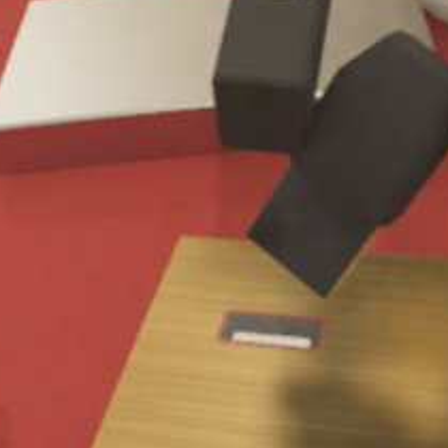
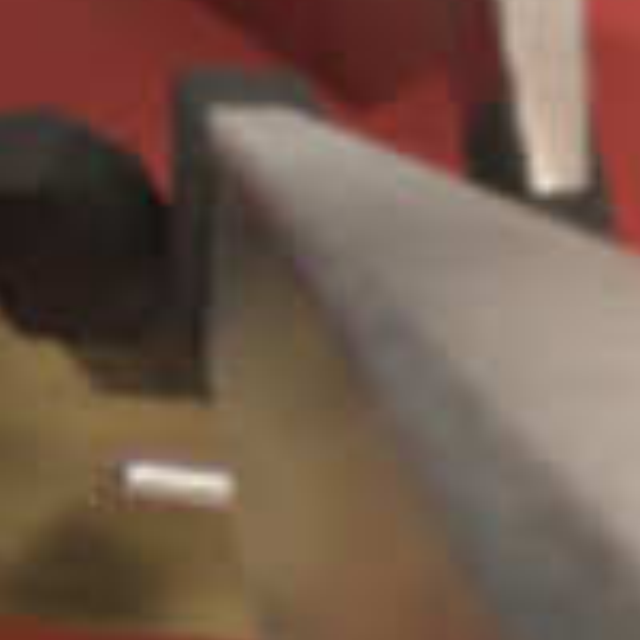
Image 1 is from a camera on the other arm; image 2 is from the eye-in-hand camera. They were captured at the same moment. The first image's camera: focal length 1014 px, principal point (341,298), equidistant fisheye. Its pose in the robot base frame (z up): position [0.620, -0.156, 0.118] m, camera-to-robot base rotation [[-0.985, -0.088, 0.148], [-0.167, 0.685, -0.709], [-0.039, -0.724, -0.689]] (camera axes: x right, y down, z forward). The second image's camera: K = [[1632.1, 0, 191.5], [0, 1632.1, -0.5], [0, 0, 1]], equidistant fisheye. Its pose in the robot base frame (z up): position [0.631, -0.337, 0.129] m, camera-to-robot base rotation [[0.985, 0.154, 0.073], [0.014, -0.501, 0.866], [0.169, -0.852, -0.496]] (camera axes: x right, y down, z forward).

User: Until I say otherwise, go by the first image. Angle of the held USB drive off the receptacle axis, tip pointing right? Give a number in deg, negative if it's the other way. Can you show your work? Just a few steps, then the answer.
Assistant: Tip at (291,262)
20 mm back along its center line: (382,128)
If it were straight, that would be at (277,119)
The difference has a component of 105.1 px right
At about 9.44 px/mm, that's 105.1 / 9.44 = 11.1 mm
Its tail end leans asin(11.1 / 20) = 34° that way, so its tip points left
Answer: -34

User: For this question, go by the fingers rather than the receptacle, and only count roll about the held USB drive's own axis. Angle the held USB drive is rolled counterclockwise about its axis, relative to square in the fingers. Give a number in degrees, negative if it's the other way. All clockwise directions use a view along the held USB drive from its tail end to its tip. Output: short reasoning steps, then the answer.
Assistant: Across its tip, its midline runs from (251,230) to (331,294)
Square in the fingers, that would run from (246,237) to (335,286)
So it's rolled about 20° clockwise
Answer: -20

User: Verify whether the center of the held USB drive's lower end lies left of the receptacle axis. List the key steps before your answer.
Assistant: Tip at (291,262), receptacle at (272,330)
Gap along the axis ≈ 11.7 mm
Pushed straight in, it lands at (298,332)
Its miss has a component of 25.3 px right
Scale that way ≈ 8.02 px/mm
Offset = 25.3 / 8.02 = 3.2 mm
Answer: No

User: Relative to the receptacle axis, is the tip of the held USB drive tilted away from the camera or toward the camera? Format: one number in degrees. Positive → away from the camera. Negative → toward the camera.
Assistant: -5

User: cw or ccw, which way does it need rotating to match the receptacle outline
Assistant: ccw

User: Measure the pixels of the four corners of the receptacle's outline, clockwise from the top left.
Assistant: (229,312), (323,321), (316,348), (220,338)

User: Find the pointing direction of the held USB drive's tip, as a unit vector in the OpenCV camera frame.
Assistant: [-0.51, 0.71, 0.49]

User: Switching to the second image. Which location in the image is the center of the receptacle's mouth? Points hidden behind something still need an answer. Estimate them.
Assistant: (186,480)

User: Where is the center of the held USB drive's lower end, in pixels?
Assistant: (170,376)

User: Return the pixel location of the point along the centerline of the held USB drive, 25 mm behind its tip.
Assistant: (31,189)

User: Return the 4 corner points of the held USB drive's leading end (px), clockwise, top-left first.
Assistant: (113,348), (246,355), (231,405), (96,396)

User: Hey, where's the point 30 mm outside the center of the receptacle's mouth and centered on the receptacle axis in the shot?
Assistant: (256,202)

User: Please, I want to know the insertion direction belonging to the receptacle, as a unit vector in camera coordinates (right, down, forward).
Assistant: [-0.17, 0.85, 0.50]

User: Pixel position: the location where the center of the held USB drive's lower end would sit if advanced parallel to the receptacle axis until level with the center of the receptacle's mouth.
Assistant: (148,474)
